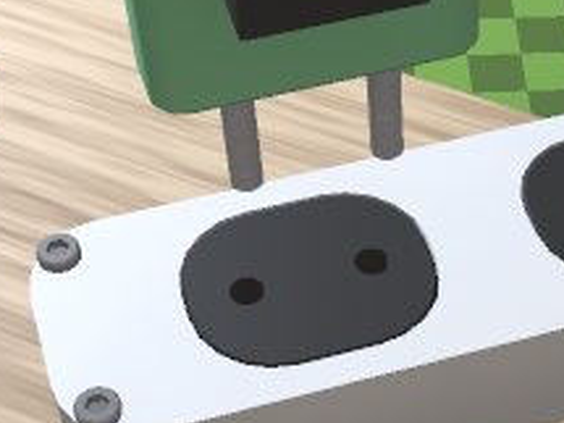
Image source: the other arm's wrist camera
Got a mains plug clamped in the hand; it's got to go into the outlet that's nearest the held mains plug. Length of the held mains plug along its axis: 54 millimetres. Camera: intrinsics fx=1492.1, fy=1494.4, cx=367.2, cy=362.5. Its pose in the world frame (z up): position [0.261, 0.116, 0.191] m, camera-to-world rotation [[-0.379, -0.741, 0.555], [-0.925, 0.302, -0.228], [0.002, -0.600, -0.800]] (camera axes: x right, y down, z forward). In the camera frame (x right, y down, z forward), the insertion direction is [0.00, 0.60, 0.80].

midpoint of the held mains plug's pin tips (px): [318, 168]
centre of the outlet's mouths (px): [309, 276]
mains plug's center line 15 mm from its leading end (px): [309, 70]
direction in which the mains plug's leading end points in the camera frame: [0.05, 0.71, 0.70]
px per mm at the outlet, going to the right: 6.8
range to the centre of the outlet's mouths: 21.9 cm
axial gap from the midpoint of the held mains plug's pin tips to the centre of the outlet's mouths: 26.1 mm
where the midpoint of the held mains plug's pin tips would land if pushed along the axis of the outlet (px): [322, 295]
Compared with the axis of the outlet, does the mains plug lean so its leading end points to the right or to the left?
right
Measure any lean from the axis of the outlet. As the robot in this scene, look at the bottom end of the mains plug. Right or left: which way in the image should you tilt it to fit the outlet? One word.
left
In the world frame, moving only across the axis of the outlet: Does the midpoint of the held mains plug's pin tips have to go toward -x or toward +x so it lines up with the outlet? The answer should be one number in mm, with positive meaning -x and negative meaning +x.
-4.2
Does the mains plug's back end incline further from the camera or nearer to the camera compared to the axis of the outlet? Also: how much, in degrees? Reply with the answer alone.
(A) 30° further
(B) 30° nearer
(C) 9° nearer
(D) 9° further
D
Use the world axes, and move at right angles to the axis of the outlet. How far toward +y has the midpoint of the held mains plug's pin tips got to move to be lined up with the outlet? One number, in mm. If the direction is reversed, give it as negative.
0.4
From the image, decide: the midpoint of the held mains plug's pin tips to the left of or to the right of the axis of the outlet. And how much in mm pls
1.7 mm right
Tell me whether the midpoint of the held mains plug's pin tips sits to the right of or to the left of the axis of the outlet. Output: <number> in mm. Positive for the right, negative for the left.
1.7
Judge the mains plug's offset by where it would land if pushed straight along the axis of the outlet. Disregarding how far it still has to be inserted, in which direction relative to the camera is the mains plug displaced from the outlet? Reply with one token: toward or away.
toward
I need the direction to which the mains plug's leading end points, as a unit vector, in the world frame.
[-0.16, 0.01, -0.99]
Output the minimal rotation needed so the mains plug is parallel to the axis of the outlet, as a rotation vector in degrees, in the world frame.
[-1, -9, 0]
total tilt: 9°
